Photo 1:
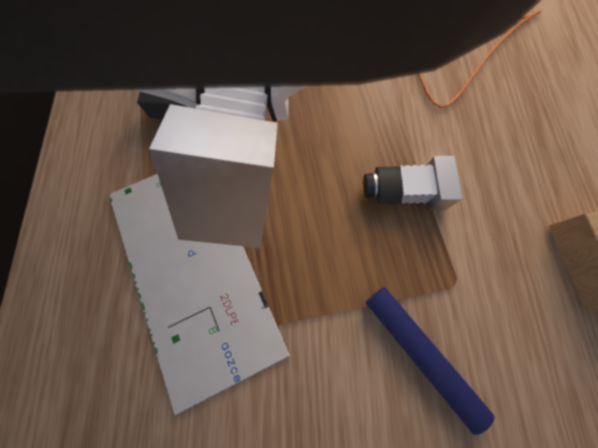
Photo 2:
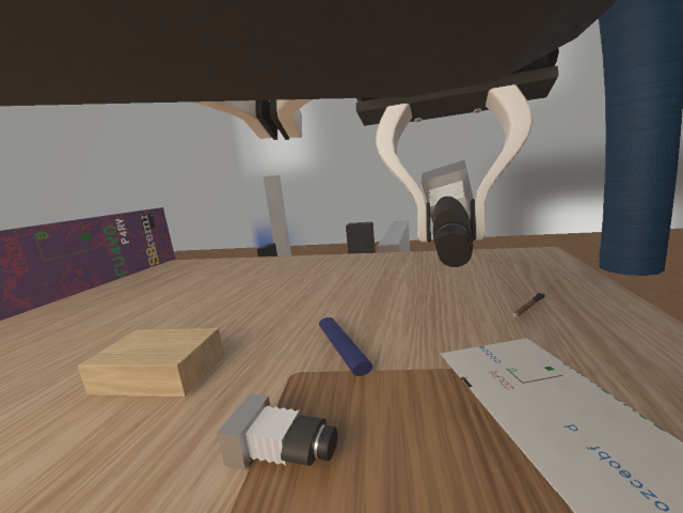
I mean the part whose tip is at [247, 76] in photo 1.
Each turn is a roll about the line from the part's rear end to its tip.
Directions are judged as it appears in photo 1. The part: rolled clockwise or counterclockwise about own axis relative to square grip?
clockwise
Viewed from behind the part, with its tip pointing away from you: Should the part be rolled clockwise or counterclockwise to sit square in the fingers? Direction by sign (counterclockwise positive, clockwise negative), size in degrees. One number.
13
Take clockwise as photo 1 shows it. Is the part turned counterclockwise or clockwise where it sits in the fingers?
clockwise
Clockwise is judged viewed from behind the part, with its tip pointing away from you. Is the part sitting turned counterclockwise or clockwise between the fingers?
clockwise
